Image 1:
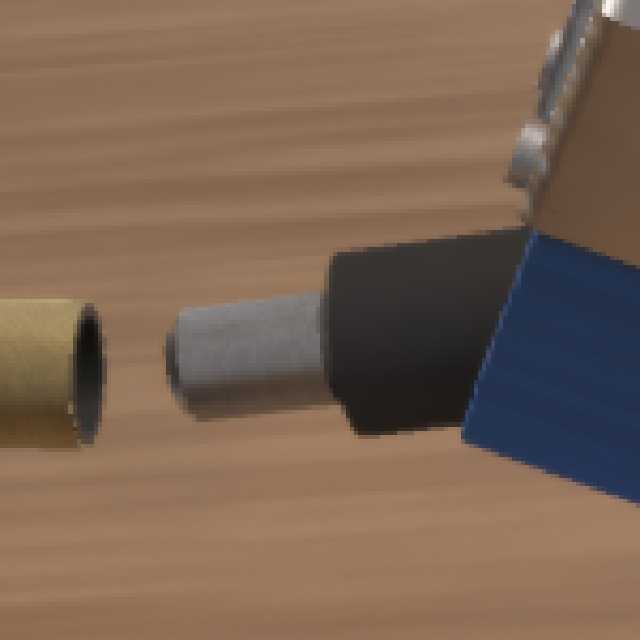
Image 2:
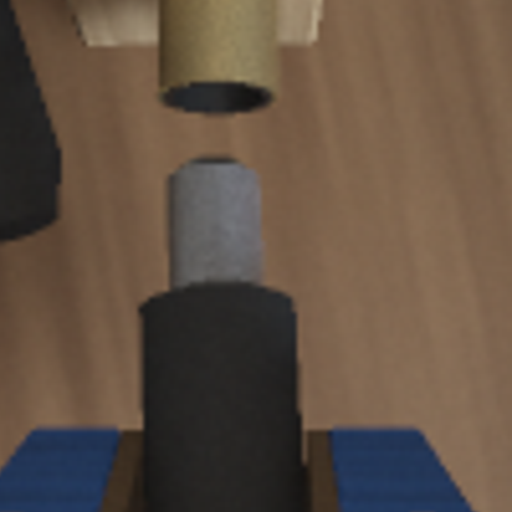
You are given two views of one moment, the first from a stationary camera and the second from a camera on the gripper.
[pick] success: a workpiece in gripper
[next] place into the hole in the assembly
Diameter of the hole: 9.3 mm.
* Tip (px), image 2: [212, 168]

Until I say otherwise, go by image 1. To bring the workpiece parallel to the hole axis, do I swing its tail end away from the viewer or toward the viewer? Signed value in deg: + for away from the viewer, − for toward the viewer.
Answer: 2
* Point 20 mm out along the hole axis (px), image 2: [217, 299]

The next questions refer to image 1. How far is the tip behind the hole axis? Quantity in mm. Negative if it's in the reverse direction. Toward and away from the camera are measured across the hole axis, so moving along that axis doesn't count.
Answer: -0.9

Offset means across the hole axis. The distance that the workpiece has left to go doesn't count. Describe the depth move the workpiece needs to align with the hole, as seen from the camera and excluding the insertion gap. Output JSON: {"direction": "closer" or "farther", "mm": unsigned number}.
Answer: {"direction": "farther", "mm": 0.9}

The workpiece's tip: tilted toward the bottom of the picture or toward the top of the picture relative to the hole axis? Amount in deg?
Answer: 8 degrees down

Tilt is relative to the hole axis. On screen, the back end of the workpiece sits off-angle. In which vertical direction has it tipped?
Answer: Up
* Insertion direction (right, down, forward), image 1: [-0.96, 0.00, 0.28]
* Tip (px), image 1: [176, 368]
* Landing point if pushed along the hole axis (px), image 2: [212, 95]
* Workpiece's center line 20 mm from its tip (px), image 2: [219, 370]
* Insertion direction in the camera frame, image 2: [0.00, -1.00, -0.03]
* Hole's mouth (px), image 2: [217, 98]
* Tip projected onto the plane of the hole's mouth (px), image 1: [85, 366]
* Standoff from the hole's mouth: 7.4 mm
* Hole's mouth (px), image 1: [88, 375]
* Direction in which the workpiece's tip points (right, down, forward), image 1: [-0.94, 0.15, 0.30]
